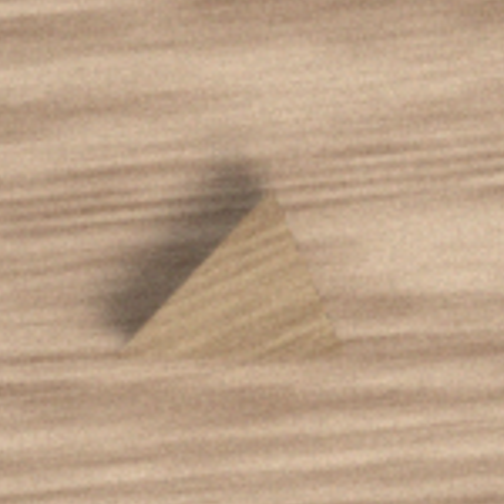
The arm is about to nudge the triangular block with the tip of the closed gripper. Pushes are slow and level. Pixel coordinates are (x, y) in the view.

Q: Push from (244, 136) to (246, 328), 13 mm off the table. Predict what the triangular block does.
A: It slides, and turns clockwise by about 40° (seen from above).
